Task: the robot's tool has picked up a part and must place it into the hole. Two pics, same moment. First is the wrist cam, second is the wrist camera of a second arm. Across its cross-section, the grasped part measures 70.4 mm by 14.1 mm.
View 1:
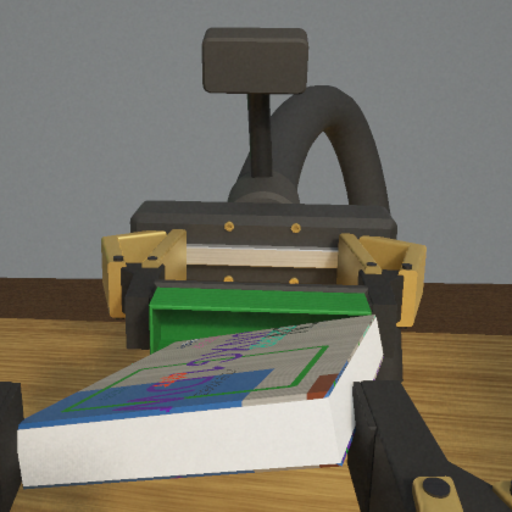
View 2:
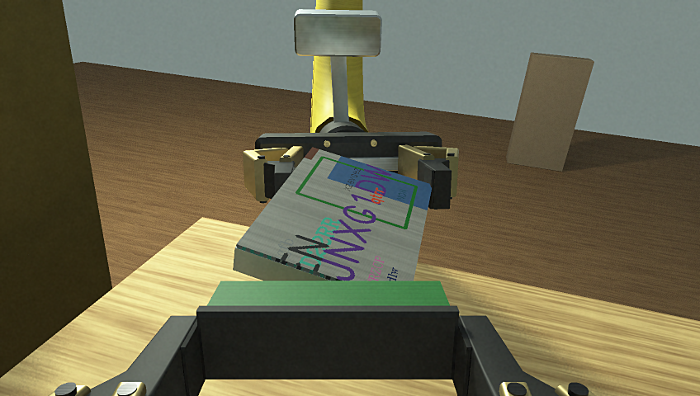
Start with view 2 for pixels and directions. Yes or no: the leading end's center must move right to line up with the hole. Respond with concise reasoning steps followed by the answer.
Leading end at [316, 288], hole at [330, 307]
Gap along the axis ≈ 11.7 mm
Pushed straight in, it lands at [314, 303]
Its miss has a component of 16.3 px left
Scale that way ≈ 2.74 px/mm
Offset = 16.3 / 2.74 = 5.9 mm
Answer: yes
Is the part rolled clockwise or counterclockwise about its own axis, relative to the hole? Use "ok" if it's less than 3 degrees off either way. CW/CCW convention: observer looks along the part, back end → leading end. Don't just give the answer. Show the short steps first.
Across its leading end, its midline runs from [235, 259] to [402, 317]
Matched to the hole, that would run from [235, 275] to [405, 302]
So it's rolled about 14° counterclockwise
Answer: counterclockwise
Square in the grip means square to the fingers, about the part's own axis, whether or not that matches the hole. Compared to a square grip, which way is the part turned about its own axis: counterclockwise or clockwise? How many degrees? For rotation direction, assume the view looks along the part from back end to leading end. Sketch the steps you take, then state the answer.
Across its leading end, its midline runs from [235, 259] to [402, 317]
Square in the fingers, that would run from [235, 271] to [405, 305]
So it's rolled about 11° counterclockwise
Answer: counterclockwise, 11 degrees
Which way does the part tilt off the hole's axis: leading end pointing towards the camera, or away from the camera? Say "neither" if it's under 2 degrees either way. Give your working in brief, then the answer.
Leading end at [316, 288]
50 mm back along its center line: [348, 218]
If it were straight, that would be at [323, 238]
The difference has a component of 23.8 px towards the camera
At about 1.91 px/mm, that's 23.8 / 1.91 = 12.5 mm
Its back end leans asin(12.5 / 50) = 14° that way, so its leading end points away from the camera
Answer: away
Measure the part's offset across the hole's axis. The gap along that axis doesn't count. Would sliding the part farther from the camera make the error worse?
No
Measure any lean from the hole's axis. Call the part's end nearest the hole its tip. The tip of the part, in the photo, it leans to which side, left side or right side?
left
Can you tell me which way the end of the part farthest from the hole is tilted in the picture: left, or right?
Right
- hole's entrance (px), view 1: [258, 337]
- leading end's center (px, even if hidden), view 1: [275, 348]
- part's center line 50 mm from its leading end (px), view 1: [231, 386]
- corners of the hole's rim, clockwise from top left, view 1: [152, 308], [367, 315], [364, 367], [153, 359]
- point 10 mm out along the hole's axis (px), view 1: [258, 350]
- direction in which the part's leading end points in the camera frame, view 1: [0.30, 0.00, 0.95]
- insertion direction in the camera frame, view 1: [0.05, -0.24, 0.97]
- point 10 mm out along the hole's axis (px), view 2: [331, 293]
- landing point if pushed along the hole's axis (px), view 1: [275, 334]
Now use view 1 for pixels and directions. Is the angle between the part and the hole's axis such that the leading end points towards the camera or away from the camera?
away
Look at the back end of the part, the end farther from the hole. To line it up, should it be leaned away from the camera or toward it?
Away
